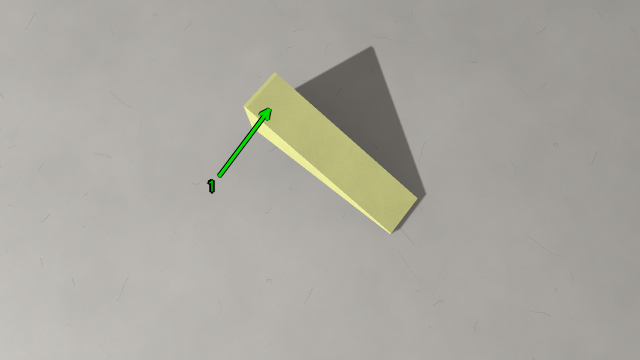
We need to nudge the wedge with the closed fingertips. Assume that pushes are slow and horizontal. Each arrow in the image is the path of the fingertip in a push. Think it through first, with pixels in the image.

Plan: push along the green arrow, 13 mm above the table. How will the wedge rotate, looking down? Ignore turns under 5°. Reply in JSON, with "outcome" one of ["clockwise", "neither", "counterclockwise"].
Center of mass: (313, 142)
Path: (219, 175) to (268, 110)
Looking along the push, its line passes 31 mm left of the center of mass.
Pushing on the left turns it clockwise.
Answer: {"outcome": "clockwise"}
